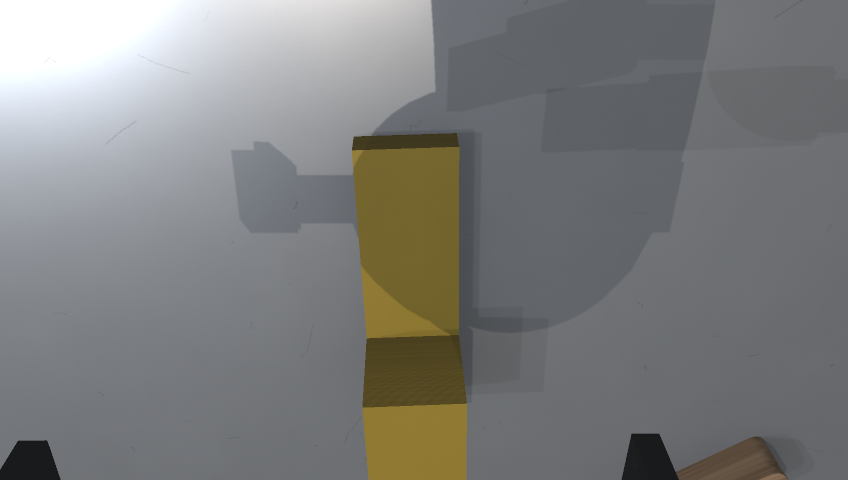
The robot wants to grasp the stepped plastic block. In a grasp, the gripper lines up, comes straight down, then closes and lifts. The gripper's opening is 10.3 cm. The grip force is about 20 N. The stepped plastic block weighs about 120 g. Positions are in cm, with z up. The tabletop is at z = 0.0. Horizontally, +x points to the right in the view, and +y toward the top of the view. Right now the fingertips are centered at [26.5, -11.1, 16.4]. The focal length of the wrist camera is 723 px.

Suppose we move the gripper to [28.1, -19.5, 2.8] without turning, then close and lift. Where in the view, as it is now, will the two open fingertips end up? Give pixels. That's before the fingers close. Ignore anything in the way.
[290, 357] and [543, 355]

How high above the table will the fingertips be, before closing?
2.8 cm

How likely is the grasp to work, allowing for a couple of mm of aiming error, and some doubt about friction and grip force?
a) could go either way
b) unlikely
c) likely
c
